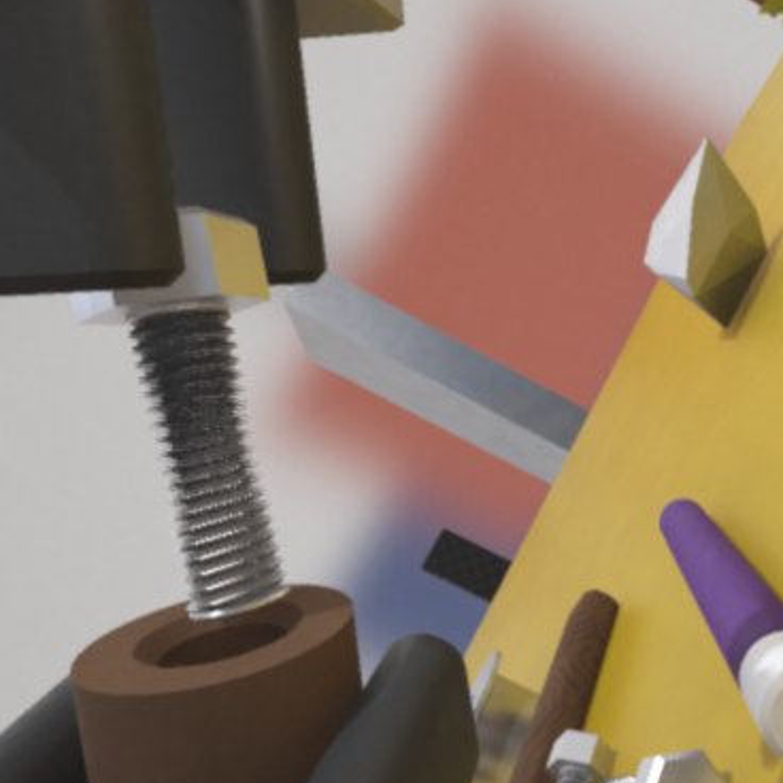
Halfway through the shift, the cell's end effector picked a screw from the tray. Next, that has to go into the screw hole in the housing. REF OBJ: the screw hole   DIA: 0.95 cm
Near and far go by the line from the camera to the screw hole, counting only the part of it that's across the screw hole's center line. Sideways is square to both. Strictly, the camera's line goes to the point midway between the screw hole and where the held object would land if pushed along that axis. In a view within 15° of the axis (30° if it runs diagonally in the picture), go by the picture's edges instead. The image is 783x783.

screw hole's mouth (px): (221, 631)
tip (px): (241, 606)
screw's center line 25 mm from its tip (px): (179, 319)
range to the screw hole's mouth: 7.8 cm

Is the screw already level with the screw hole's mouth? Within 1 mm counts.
yes
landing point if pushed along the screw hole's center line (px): (242, 614)
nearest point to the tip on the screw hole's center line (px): (220, 622)
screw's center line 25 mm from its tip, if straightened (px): (200, 314)

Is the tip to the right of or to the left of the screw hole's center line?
right

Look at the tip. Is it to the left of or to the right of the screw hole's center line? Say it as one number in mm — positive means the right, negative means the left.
2

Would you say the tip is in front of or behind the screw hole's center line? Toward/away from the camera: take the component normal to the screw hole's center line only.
behind

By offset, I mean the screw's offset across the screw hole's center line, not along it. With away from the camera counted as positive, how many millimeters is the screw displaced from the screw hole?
3 mm

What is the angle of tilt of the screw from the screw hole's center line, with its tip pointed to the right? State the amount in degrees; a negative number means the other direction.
3

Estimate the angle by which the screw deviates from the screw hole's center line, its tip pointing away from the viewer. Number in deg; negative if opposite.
-9
